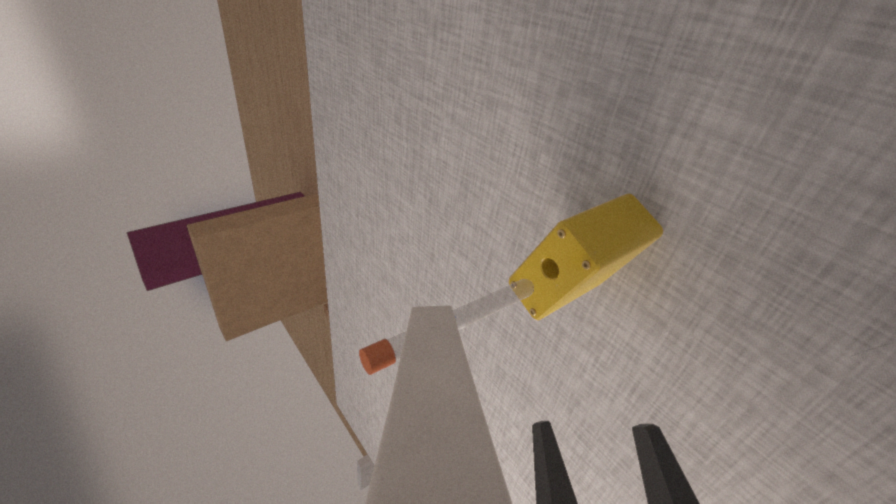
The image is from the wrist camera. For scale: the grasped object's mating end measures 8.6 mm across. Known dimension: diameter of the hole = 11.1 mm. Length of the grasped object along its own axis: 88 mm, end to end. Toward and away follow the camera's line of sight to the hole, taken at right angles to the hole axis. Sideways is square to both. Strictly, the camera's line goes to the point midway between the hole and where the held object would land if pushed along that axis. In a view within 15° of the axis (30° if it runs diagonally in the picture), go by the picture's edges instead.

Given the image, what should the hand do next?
Move the grasped object 3.0 mm up in the image. Then push it straight in.
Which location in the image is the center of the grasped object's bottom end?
[531, 285]
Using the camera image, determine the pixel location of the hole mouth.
[549, 268]
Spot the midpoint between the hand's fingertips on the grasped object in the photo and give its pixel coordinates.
[432, 327]
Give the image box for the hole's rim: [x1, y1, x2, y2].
[540, 258, 558, 279]
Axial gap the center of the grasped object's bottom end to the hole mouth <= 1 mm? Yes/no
no
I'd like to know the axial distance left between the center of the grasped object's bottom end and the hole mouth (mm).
16.4 mm
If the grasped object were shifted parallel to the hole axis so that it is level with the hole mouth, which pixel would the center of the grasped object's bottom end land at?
[553, 273]
